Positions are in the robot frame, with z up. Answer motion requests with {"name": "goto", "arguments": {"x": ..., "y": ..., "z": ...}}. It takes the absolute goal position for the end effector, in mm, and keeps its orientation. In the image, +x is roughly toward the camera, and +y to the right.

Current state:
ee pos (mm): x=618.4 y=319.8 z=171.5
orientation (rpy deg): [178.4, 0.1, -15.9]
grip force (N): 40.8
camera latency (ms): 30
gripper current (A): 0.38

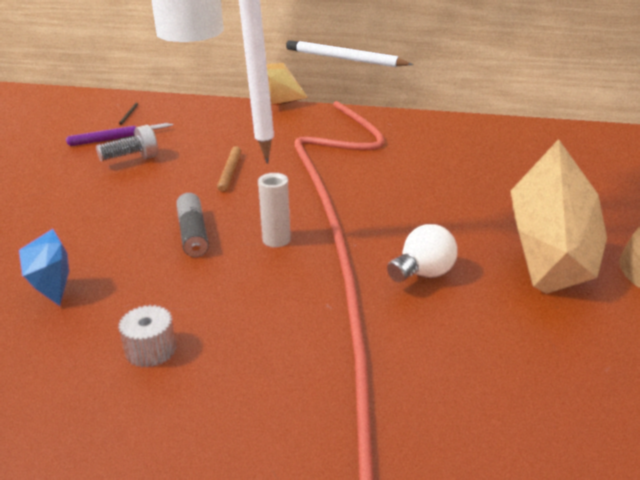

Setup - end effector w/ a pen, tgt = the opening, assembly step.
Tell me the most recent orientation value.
[178.4, 0.1, -15.9]
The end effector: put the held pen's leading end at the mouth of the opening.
{"name": "goto", "arguments": {"x": 619.0, "y": 322.3, "z": 161.8}}
